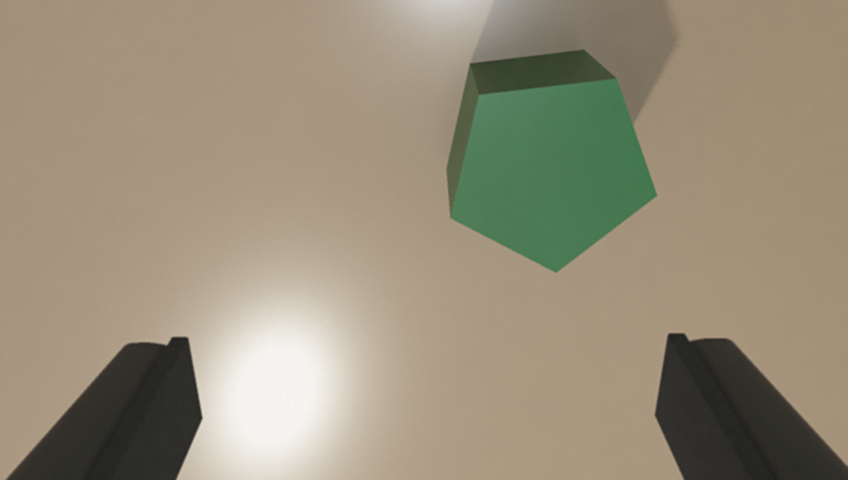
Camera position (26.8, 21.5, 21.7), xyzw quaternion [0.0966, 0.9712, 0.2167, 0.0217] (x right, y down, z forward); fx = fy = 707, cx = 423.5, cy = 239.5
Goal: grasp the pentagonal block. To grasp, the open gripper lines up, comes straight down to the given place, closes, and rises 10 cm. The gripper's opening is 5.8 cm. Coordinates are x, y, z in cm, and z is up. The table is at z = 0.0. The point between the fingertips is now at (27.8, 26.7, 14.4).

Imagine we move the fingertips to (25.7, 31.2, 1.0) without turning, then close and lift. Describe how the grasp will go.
It slips out as the fingers close.

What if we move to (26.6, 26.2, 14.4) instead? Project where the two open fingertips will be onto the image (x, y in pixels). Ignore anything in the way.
(285, 327) and (764, 324)

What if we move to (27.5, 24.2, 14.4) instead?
(154, 190) and (680, 186)

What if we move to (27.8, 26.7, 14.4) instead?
(196, 379) and (660, 375)
